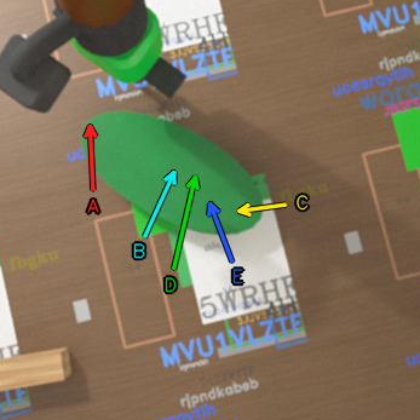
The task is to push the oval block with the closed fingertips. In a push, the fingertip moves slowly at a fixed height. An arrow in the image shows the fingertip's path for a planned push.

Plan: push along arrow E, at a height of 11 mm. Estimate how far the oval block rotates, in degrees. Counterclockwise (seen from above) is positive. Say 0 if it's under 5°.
13
